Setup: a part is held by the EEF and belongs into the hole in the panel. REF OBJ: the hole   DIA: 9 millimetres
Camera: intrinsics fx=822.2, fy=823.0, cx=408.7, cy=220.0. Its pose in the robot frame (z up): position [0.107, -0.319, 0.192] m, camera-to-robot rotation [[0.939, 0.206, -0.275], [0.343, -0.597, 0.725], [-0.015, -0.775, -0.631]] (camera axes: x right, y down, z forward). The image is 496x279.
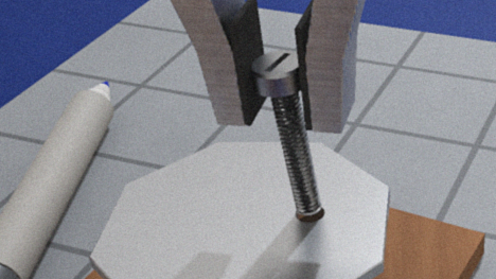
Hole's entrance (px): (310,213)
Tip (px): (308,207)
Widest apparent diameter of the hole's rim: 30 px
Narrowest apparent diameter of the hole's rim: 18 px
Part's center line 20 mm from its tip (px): (296,151)
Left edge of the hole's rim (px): (295,214)
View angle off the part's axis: 54°
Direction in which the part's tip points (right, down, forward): [0.10, 0.78, 0.62]
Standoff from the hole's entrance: 2.2 mm
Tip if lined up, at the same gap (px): (309,207)
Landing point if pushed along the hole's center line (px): (309,213)

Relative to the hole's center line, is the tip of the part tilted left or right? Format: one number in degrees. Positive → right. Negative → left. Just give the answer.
4

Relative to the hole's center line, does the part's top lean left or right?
Left

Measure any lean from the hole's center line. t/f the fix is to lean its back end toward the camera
true

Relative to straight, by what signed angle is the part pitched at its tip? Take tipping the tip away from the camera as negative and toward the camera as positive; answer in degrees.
+2°

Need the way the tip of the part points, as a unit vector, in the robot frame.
[0.08, 0.01, -1.00]

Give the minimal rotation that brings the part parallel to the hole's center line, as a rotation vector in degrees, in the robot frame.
[-1, 5, 0]

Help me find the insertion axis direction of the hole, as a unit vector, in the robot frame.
[0.00, 0.00, -1.00]
